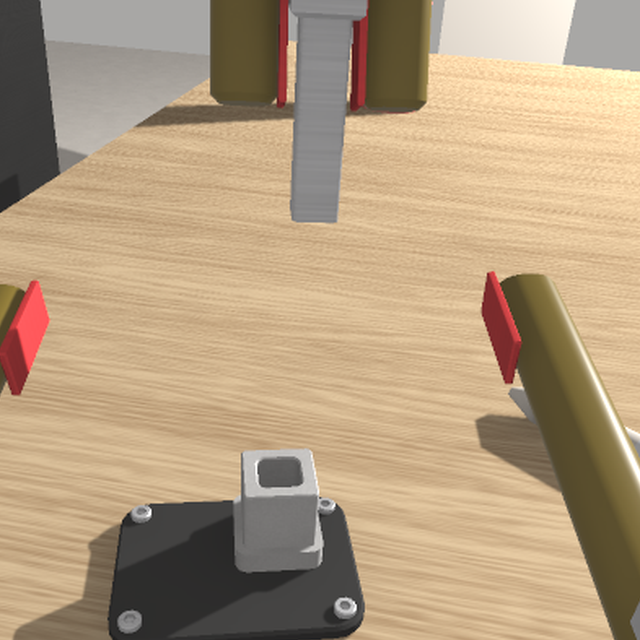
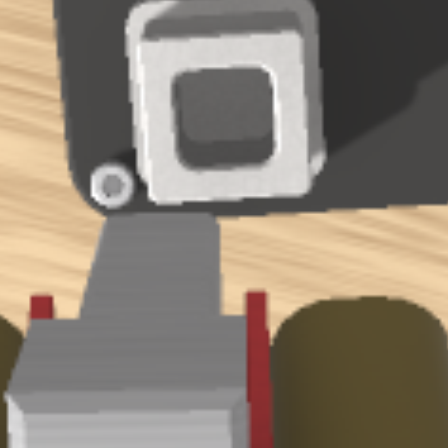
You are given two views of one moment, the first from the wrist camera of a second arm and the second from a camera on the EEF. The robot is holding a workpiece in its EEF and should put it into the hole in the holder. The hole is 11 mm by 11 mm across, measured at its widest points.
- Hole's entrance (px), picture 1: (279, 471)
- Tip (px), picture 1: (313, 214)
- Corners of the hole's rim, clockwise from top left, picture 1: (256, 458), (298, 457), (302, 485), (258, 486)
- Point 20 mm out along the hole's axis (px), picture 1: (281, 408)
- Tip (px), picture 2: (162, 271)
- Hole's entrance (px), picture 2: (225, 117)
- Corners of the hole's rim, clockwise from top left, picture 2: (173, 71), (271, 65), (277, 162), (180, 169)
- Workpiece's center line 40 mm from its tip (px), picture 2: (142, 417)
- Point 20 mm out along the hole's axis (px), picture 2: (225, 149)
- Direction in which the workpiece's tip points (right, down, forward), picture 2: [-0.03, -0.32, 0.95]
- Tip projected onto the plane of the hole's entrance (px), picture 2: (181, 125)
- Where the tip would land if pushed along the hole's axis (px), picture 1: (298, 469)
